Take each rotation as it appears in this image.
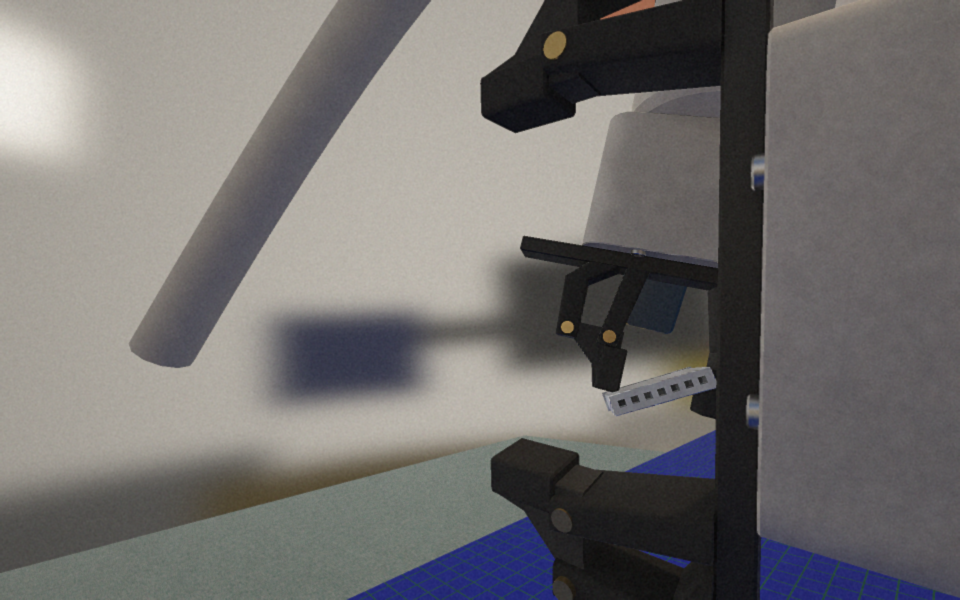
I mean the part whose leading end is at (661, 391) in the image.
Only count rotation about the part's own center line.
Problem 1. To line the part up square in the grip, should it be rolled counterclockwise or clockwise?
Clockwise
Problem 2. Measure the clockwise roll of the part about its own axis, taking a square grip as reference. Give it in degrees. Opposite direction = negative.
-32
